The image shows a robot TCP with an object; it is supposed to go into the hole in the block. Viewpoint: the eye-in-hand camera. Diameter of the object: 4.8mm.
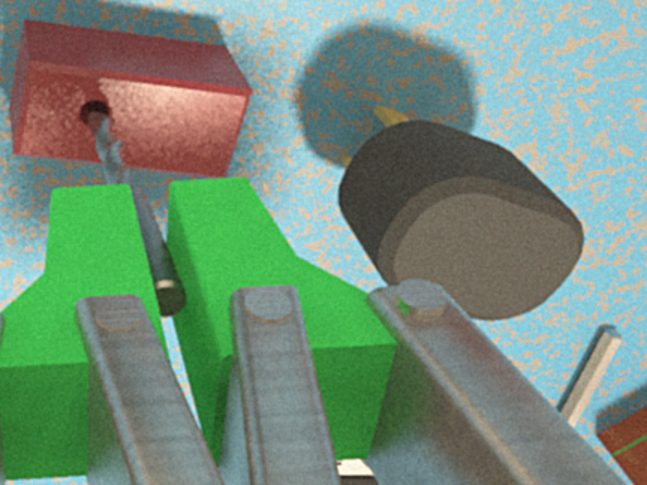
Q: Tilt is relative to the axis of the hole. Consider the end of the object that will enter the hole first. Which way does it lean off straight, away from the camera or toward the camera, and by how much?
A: Away from the camera, 8.0°
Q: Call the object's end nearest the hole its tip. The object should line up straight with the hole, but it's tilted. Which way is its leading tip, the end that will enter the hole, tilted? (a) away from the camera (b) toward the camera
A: a
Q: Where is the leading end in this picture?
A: (101, 119)
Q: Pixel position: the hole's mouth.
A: (94, 115)
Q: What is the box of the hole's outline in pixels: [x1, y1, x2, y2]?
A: [80, 101, 109, 128]
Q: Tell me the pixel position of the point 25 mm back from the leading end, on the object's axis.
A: (119, 169)
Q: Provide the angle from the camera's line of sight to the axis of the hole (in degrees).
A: 26.7
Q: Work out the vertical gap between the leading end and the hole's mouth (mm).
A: 1.9
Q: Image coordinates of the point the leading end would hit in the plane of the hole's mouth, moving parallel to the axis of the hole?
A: (99, 114)
